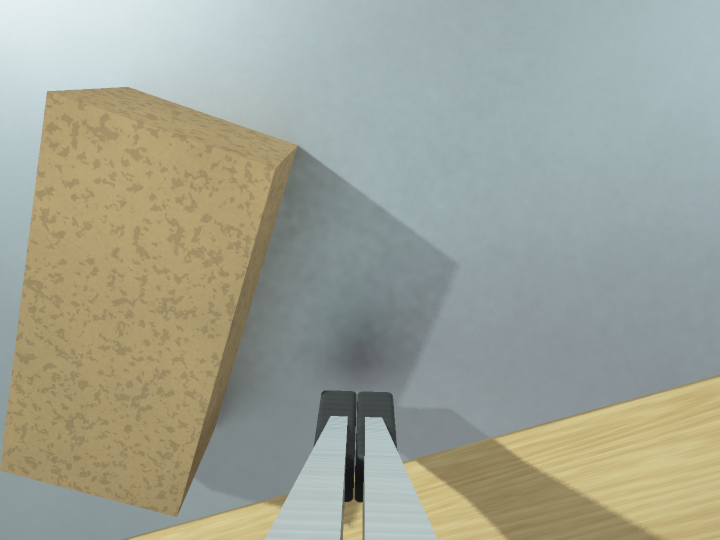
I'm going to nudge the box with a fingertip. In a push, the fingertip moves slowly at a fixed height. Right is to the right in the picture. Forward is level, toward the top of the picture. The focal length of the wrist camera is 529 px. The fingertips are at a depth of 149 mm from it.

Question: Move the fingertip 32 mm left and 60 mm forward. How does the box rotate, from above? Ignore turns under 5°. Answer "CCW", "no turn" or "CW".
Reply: CCW
